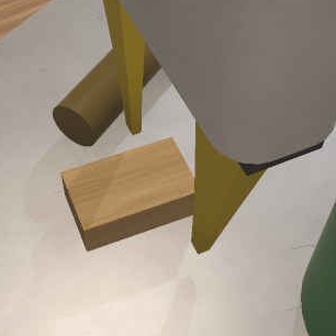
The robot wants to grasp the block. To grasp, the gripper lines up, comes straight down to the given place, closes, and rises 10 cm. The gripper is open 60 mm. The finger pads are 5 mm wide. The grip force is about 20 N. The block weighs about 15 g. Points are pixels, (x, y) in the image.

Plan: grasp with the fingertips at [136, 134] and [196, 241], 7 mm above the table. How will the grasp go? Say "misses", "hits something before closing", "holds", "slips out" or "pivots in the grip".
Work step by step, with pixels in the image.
Way in: clear.
The fingers overlap it by 10 mm from their tips.
Width at the pads: 29 mm
Once gripped, the pads press on it head-on.
Weight: about 15 g
Center of mass: [130, 192], 15 mm horizontally from the middle of where it's gripped
The pads can hold that.
Answer: holds
